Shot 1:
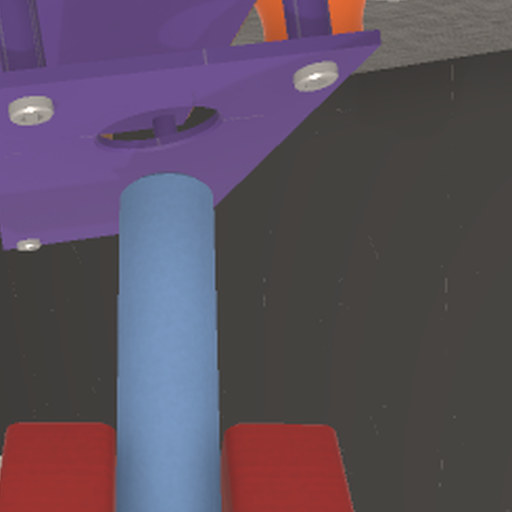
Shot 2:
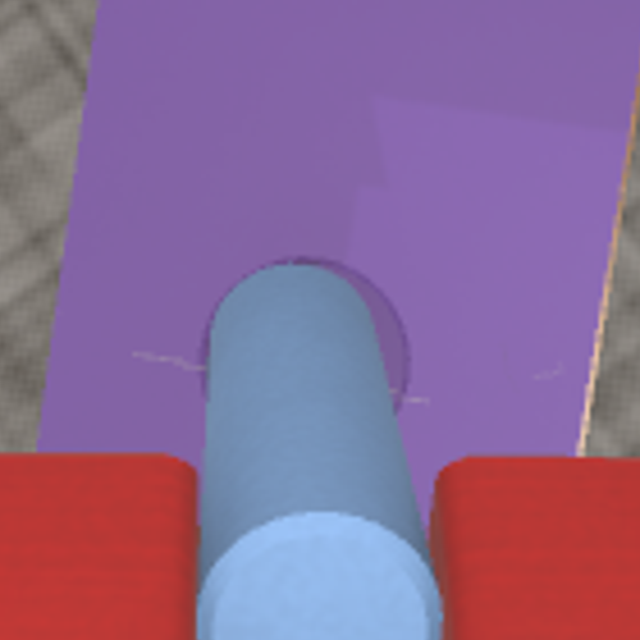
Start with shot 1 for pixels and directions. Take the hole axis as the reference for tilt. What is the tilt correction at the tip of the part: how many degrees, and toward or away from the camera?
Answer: 20° toward the camera

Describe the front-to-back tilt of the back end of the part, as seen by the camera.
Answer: Leaning toward the camera

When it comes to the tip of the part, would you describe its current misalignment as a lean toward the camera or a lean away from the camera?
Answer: Away

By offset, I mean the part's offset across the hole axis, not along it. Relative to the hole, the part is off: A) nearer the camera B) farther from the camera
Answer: B

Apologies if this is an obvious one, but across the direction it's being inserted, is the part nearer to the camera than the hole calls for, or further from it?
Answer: further

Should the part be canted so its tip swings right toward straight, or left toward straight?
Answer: Left
